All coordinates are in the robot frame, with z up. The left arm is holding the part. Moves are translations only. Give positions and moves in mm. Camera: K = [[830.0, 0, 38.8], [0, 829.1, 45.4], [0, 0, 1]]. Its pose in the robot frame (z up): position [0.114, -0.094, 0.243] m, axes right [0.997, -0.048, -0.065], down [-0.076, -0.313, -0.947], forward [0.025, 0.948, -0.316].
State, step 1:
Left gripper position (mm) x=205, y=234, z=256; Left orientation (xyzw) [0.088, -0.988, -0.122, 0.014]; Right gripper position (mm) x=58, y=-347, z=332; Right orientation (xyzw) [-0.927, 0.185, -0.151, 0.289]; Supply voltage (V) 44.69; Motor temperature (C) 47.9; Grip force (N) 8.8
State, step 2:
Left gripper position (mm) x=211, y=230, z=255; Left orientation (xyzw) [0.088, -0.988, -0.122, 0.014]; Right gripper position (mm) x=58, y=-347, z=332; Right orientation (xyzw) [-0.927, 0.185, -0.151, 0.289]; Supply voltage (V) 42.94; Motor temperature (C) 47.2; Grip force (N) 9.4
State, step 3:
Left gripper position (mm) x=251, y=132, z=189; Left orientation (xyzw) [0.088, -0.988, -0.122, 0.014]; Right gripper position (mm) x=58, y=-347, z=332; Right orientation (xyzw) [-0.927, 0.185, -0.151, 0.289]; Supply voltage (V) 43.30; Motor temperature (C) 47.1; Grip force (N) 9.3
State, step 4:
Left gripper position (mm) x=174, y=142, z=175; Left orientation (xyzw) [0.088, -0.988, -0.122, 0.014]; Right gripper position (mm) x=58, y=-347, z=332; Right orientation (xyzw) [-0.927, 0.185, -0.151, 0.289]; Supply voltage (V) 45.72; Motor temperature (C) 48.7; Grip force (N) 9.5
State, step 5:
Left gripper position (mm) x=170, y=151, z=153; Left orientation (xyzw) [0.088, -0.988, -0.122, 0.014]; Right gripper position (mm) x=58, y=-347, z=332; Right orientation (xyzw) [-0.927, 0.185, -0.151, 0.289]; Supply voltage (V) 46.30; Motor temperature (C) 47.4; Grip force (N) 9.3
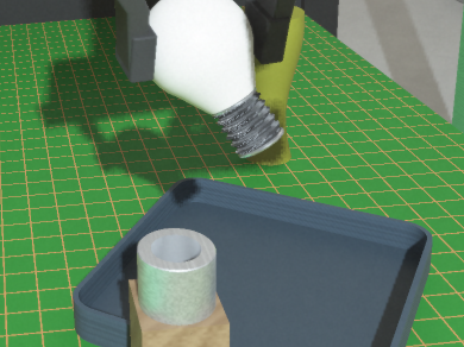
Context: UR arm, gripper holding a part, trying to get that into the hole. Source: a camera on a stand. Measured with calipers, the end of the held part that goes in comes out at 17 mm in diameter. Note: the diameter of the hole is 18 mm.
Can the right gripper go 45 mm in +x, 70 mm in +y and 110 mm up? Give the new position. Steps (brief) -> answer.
Now at x=58, y=-347, z=332
Move by x=45, y=70, z=110
x: 58 + 45 = 103
y: -347 + 70 = -277
z: 332 + 110 = 442
Answer: x=103, y=-277, z=442

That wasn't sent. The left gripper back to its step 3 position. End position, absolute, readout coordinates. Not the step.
x=251, y=132, z=189

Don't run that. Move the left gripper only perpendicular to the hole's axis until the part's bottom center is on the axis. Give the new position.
x=146, y=172, z=153
